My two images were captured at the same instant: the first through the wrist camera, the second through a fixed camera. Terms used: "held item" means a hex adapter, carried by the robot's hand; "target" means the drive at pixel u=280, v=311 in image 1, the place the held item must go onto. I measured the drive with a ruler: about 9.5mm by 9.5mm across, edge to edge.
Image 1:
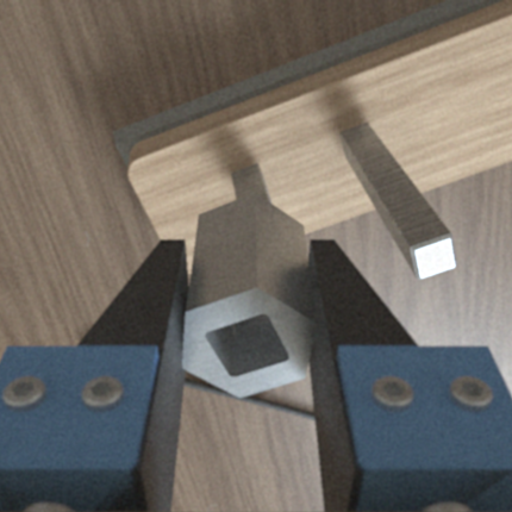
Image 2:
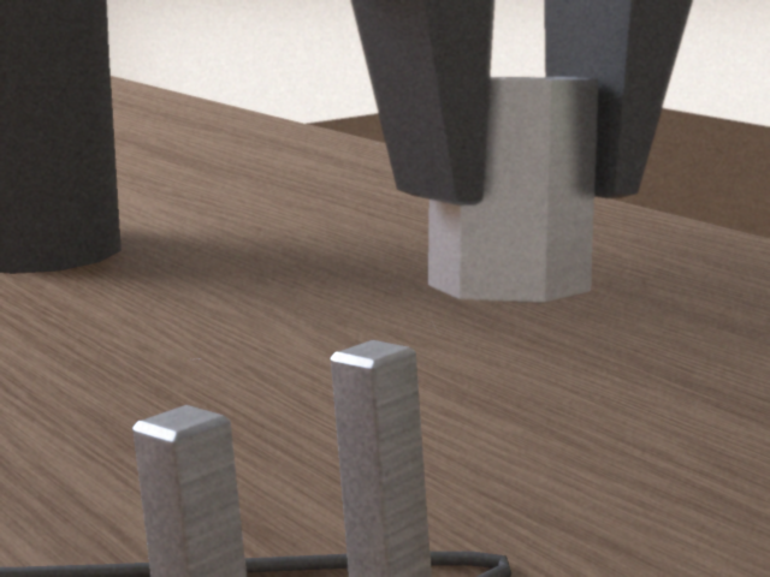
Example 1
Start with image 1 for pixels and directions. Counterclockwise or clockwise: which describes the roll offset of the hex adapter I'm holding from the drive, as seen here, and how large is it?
Counterclockwise, 4°.
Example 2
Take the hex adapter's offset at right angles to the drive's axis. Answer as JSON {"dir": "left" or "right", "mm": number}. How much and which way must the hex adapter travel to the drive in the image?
{"dir": "right", "mm": 3.6}
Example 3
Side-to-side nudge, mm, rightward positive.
3.6 mm
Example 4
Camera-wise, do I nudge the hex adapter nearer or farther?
farther
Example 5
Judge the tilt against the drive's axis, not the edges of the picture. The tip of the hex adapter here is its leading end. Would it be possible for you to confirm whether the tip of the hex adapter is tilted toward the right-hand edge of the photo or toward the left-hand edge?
It is tilted toward the right-hand edge.
